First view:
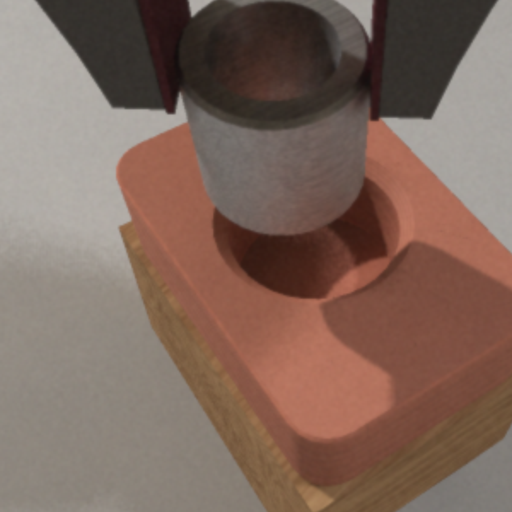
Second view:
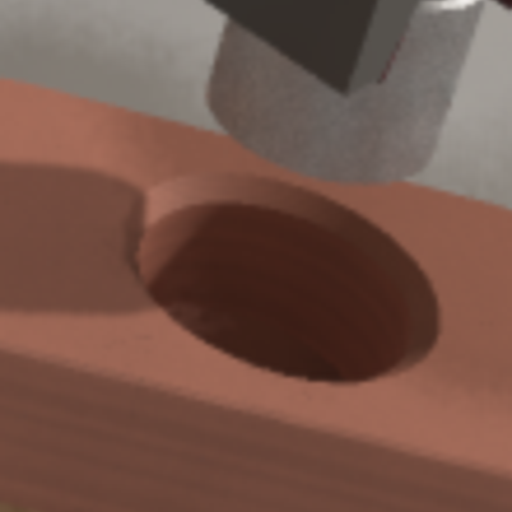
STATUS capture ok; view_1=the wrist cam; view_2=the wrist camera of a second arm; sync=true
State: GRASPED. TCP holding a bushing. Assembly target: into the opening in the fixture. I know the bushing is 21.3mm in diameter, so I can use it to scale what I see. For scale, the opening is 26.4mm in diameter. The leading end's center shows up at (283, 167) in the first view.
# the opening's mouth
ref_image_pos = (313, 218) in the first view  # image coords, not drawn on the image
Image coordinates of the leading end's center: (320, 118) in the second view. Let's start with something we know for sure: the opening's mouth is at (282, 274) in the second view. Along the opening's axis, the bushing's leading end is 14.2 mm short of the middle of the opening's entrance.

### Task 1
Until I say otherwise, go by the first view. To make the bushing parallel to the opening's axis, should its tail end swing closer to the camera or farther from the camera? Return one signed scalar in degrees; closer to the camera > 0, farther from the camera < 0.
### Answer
-3.8

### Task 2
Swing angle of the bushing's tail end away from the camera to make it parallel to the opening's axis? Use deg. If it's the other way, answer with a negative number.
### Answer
+3.8

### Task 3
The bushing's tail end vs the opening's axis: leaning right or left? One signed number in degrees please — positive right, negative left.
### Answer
-0.4
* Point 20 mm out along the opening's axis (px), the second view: (352, 98)

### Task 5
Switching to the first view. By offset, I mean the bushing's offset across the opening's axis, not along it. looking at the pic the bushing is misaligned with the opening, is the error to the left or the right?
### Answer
to the left

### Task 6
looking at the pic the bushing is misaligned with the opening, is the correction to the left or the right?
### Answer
to the right
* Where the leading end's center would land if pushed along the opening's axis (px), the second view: (272, 240)
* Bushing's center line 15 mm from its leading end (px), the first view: (275, 75)
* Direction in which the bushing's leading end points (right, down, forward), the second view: [-0.19, 0.82, 0.54]
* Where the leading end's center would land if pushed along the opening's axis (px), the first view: (289, 237)

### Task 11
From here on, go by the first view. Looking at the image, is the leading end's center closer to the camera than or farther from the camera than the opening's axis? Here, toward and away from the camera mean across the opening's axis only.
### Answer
Closer

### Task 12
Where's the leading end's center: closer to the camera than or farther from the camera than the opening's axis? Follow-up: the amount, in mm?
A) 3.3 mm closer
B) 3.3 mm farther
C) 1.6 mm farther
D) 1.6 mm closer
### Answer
A

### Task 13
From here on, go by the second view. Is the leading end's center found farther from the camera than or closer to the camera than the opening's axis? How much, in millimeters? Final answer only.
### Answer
Farther, 4.6 mm

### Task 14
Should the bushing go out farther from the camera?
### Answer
No
